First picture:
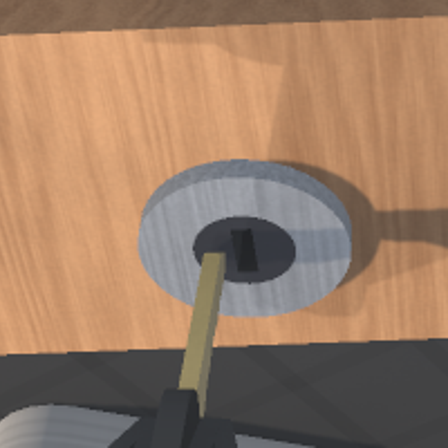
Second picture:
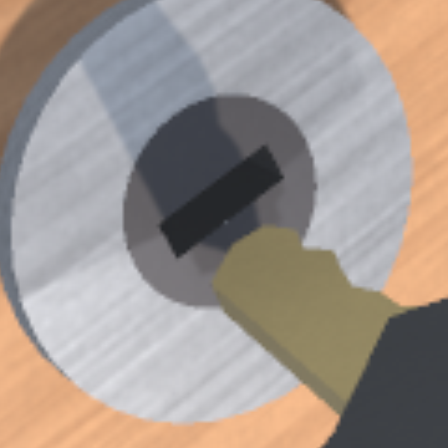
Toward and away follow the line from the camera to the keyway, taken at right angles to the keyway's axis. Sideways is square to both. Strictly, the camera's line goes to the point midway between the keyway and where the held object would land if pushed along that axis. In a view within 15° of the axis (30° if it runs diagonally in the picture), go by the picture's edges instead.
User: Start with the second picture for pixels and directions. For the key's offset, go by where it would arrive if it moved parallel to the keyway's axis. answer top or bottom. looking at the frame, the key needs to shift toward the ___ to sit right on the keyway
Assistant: top

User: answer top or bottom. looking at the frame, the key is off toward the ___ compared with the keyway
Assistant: bottom

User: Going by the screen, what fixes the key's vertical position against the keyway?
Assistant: Bring it higher

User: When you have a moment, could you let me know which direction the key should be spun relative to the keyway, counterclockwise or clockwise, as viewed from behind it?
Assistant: Counterclockwise

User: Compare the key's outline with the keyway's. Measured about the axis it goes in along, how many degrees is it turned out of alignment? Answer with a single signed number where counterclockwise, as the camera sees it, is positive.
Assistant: -4 degrees

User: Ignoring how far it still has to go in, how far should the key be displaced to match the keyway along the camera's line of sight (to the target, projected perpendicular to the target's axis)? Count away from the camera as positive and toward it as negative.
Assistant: -3.4 mm

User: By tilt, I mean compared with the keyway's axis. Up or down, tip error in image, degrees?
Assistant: Up 4°
